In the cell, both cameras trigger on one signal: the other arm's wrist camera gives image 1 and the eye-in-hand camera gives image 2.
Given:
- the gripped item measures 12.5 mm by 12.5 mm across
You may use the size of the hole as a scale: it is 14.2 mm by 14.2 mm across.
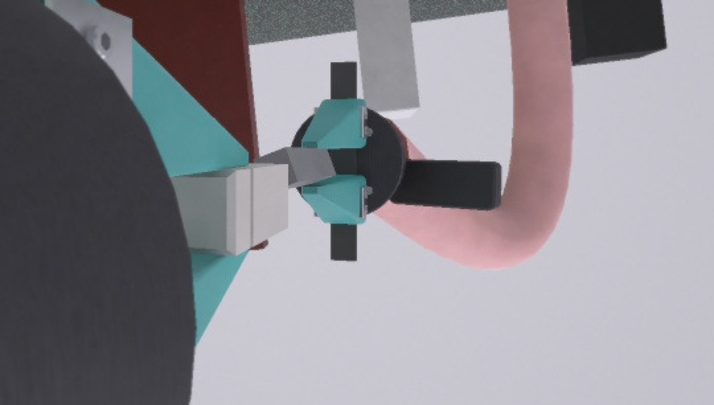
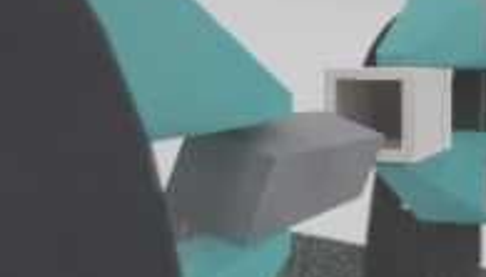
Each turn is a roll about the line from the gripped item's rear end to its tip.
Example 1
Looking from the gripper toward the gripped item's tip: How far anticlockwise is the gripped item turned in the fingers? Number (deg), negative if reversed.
-21
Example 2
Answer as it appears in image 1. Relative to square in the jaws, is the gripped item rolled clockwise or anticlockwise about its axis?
anticlockwise
